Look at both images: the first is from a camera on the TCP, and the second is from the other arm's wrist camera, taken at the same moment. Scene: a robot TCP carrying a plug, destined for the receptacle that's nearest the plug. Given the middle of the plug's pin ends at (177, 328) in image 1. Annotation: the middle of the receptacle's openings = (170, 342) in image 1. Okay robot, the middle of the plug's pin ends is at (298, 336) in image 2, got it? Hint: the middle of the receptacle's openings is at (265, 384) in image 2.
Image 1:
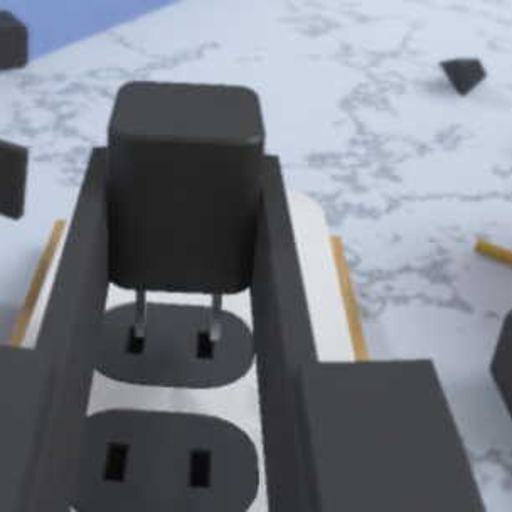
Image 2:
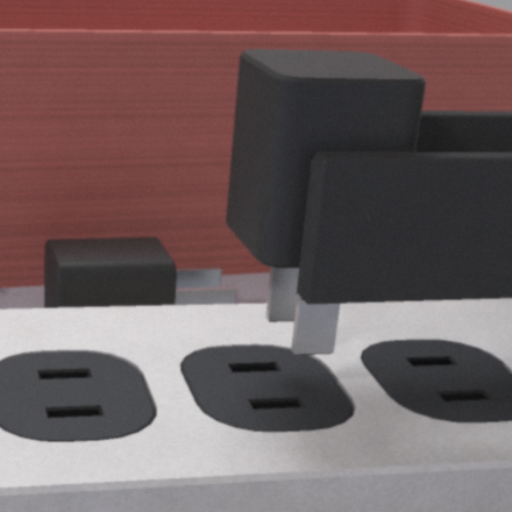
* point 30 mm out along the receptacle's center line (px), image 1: (176, 202)
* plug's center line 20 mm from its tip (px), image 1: (181, 232)
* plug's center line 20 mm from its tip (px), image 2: (312, 213)
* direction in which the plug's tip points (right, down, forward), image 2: [-0.06, 0.91, 0.41]
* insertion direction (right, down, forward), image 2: [-0.06, 0.91, 0.41]
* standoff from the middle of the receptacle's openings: 7 mm
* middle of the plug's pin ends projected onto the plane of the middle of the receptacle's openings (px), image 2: (293, 379)
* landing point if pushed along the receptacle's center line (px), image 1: (176, 360)
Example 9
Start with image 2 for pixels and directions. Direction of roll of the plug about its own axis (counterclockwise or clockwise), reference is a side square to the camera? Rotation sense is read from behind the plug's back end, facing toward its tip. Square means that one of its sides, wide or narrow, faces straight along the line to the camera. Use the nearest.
counterclockwise
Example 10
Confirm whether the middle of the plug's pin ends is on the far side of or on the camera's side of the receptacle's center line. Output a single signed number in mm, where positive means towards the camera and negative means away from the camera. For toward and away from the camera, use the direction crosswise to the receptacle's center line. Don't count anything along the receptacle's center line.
-3
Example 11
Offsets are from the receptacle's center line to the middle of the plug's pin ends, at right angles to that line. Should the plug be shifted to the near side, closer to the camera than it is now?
Yes
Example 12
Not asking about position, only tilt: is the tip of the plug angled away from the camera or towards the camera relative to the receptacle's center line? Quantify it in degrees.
0.1° towards
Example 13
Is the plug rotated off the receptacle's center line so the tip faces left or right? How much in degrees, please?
0.2° left
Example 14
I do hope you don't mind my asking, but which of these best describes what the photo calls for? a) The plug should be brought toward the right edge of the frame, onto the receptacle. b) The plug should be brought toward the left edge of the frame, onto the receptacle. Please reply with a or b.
b
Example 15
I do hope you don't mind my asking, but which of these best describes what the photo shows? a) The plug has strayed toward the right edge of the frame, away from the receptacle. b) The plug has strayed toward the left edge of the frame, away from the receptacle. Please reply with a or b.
a
